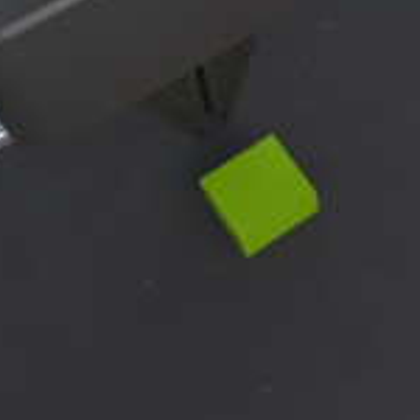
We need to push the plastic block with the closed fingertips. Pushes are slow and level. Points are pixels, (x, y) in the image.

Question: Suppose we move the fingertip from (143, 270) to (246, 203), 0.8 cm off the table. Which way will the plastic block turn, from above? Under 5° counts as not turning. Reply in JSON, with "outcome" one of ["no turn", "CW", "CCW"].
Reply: {"outcome": "no turn"}
